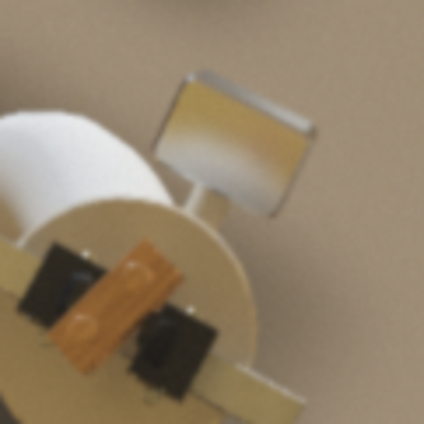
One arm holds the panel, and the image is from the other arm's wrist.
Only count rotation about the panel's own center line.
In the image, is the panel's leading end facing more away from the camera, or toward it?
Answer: Toward

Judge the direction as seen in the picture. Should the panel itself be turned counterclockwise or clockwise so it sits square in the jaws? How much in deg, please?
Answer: Counterclockwise, 17°

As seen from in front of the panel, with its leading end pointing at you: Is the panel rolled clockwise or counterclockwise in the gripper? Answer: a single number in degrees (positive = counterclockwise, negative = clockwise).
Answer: -17

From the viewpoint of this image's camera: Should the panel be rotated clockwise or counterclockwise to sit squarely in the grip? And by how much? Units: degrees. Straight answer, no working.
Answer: Counterclockwise, 17°
